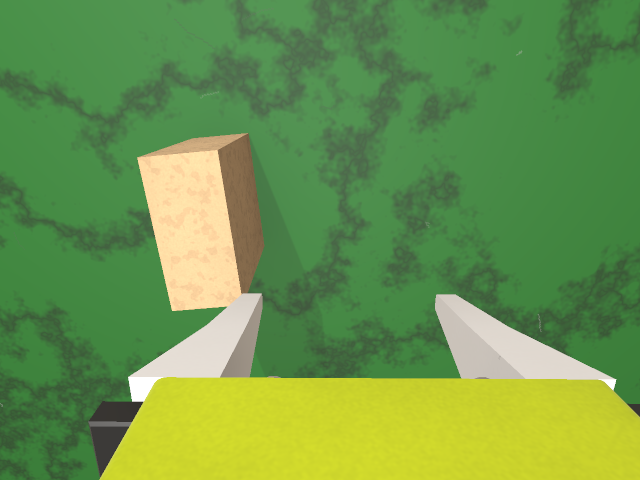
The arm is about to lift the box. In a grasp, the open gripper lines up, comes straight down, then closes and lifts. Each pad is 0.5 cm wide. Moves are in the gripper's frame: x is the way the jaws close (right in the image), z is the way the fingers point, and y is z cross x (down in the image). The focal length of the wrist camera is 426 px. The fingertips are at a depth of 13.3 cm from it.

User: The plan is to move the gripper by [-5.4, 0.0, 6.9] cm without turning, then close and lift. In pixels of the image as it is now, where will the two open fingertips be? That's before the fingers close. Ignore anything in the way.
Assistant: [163, 231] and [280, 232]

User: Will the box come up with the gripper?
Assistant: Yes

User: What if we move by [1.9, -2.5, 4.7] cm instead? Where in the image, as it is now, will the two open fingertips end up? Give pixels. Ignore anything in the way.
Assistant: [323, 190] and [459, 191]

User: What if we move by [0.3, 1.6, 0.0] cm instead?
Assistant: [272, 344] and [438, 345]

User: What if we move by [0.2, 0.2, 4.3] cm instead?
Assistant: [279, 255] and [411, 256]

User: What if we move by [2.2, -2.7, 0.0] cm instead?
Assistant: [336, 215] and [521, 217]

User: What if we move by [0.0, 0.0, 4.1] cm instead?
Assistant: [275, 253] and [408, 254]

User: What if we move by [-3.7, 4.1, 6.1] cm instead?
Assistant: [203, 317] and [317, 318]

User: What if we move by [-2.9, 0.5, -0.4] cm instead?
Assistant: [166, 320] and [343, 321]
